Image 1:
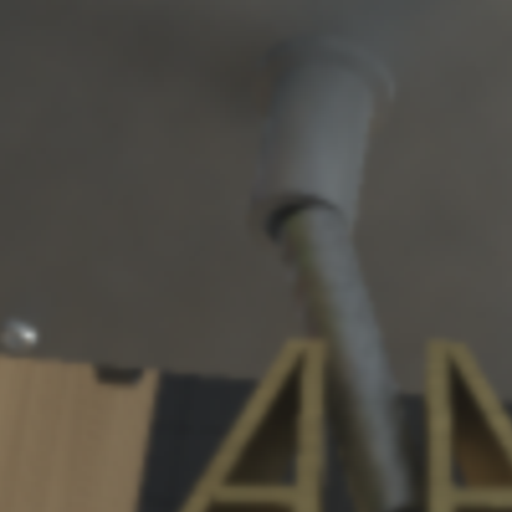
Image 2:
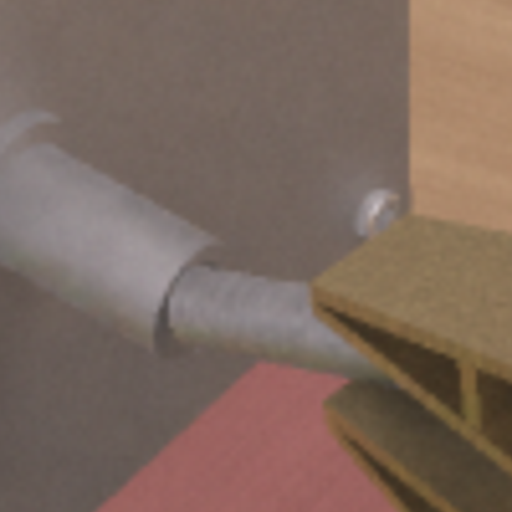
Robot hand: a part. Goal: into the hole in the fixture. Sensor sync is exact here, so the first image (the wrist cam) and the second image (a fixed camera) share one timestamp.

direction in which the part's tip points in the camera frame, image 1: [-0.24, -0.77, 0.59]
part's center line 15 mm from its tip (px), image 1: (351, 362)
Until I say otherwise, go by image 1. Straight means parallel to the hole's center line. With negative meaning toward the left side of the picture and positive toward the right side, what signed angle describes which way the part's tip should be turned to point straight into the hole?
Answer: +21°
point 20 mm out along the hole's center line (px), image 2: (403, 420)
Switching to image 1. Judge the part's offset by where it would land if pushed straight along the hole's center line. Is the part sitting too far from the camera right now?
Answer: No
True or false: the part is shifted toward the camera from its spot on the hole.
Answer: True
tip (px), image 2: (195, 306)
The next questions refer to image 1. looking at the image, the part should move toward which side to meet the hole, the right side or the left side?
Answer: the left side
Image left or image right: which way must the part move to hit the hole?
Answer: Image left
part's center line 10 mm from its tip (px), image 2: (296, 325)
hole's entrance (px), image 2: (195, 301)
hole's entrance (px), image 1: (298, 228)
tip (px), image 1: (311, 229)
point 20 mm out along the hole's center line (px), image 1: (267, 404)
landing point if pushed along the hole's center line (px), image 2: (182, 299)
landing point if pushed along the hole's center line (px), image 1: (313, 219)
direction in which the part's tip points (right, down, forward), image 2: [-0.76, -0.21, 0.62]
